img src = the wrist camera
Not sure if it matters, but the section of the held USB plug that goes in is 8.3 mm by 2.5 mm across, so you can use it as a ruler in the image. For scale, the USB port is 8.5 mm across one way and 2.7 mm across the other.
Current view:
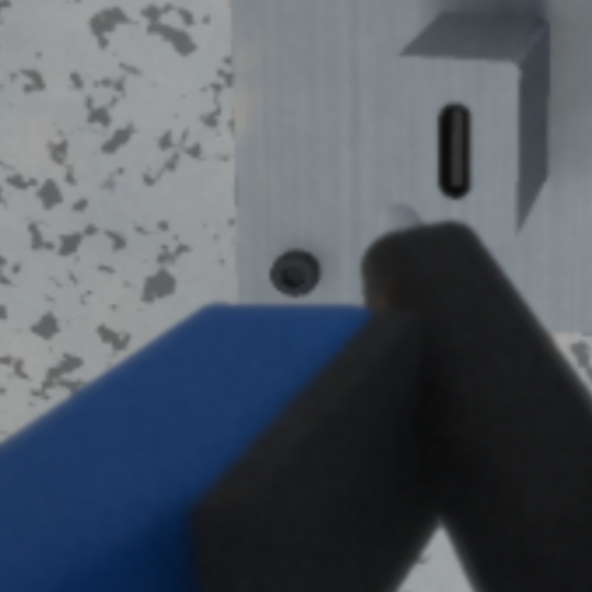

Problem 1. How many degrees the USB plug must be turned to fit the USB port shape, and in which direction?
5° clockwise

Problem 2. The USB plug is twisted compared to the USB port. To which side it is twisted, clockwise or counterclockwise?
Counterclockwise

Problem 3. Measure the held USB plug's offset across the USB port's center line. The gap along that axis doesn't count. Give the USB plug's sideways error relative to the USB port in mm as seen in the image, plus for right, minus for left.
+3.1 mm

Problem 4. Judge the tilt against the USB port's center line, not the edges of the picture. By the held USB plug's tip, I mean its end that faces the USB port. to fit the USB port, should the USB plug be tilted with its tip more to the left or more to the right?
right

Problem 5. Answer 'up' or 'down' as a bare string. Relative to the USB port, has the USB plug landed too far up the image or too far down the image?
up

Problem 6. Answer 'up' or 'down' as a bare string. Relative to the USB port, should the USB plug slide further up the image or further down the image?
down

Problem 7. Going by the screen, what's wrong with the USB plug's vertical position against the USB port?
It's high
